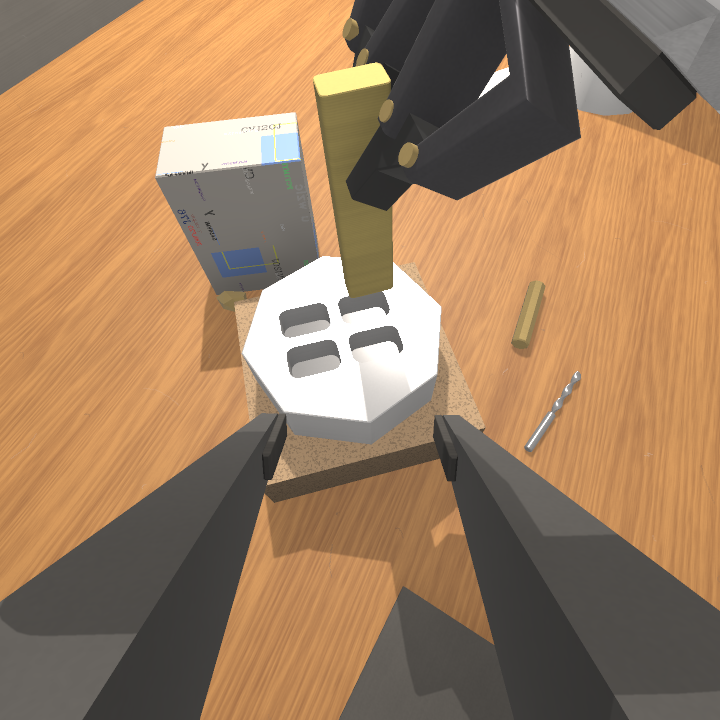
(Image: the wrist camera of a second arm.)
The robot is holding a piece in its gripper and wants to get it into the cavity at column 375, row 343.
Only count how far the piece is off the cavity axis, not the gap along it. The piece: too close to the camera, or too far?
Too far
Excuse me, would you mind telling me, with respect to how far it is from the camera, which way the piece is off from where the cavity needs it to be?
Too far from the camera
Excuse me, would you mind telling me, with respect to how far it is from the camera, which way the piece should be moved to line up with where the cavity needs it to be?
Nearer the camera
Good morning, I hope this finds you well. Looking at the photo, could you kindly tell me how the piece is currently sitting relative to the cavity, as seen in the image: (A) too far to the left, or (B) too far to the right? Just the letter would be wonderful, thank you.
A
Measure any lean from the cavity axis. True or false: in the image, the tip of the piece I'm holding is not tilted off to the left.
True
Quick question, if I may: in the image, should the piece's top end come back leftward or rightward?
It should come back 2.1° rightward.
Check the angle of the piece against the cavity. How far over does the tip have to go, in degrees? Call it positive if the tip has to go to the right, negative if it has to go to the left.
-2.1°
